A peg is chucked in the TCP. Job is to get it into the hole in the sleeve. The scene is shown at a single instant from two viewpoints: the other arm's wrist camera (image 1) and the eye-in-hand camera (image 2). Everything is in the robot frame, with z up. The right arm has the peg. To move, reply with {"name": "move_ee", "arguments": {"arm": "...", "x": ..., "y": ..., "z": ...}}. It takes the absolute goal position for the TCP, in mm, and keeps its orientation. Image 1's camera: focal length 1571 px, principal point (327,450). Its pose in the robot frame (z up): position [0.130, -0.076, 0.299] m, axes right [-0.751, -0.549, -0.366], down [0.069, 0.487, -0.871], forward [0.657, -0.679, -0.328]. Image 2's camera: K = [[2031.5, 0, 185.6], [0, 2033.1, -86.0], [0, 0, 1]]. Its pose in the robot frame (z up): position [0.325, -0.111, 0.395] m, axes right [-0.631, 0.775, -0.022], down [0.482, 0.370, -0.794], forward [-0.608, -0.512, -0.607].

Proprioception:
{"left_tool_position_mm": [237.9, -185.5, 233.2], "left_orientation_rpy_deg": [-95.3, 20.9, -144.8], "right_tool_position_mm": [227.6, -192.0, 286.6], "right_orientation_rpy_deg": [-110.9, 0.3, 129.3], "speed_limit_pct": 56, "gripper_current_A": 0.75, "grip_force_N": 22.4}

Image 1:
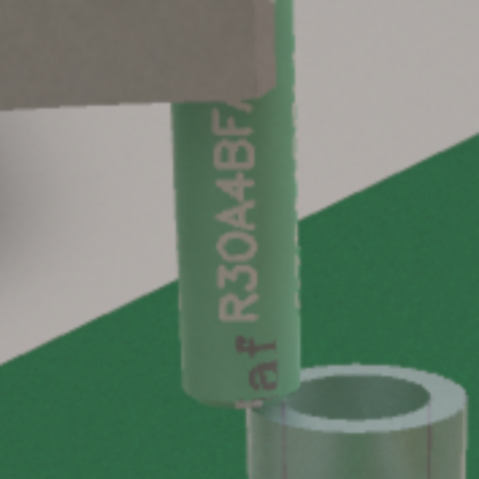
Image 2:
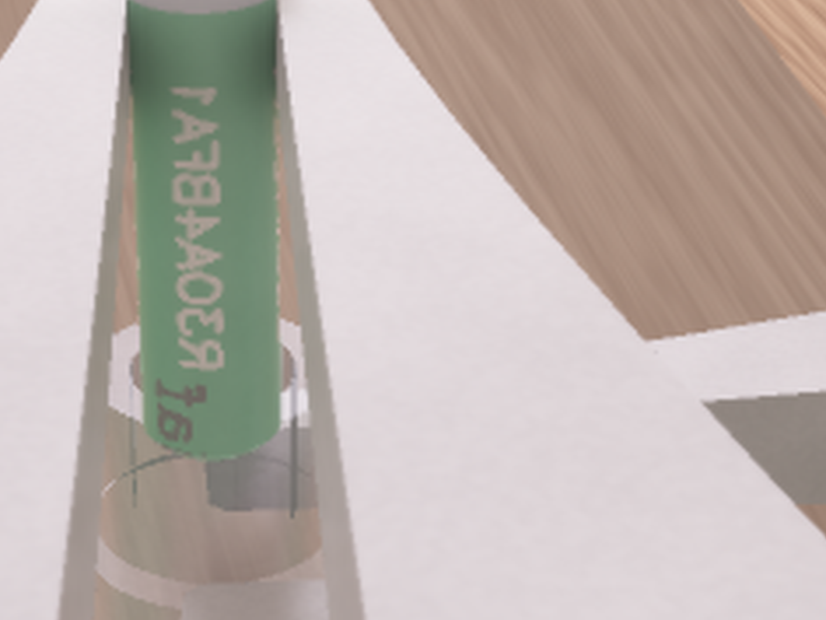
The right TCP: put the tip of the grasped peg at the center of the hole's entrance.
{"name": "move_ee", "arguments": {"arm": "right", "x": 219.4, "y": -198.6, "z": 281.9}}
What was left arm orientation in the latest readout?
[-95.3, 20.9, -144.8]
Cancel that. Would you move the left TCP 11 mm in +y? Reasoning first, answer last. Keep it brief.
Now at [237.9, -185.5, 233.2]
Move by [0.0, 11.0, 0.0]
x: 237.9 + 0.0 = 237.9
y: -185.5 + 11.0 = -174.5
z: 233.2 + 0.0 = 233.2
=> {"name": "move_ee", "arguments": {"arm": "left", "x": 237.9, "y": -174.5, "z": 233.2}}
